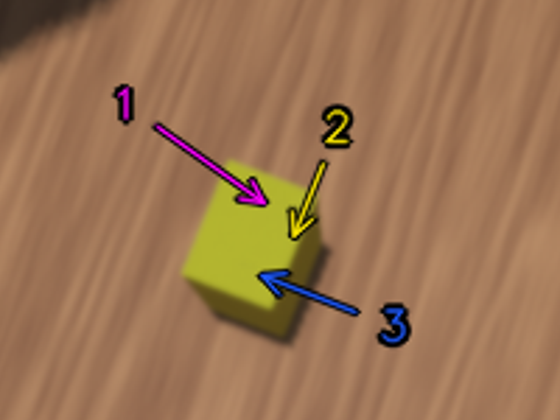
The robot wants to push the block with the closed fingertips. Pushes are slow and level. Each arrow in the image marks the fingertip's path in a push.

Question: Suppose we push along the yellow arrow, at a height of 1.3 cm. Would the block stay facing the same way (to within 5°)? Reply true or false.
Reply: false
